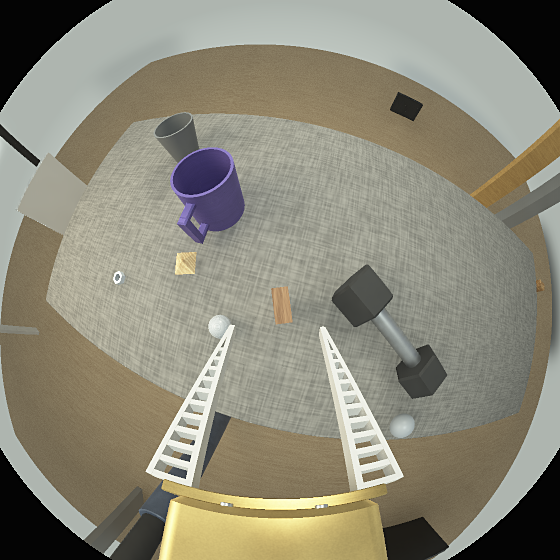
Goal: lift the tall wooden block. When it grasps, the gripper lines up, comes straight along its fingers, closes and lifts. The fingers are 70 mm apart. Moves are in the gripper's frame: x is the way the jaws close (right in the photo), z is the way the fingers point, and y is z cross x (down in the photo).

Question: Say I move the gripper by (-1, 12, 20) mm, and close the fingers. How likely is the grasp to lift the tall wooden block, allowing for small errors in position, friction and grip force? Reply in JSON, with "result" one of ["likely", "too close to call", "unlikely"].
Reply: {"result": "unlikely"}
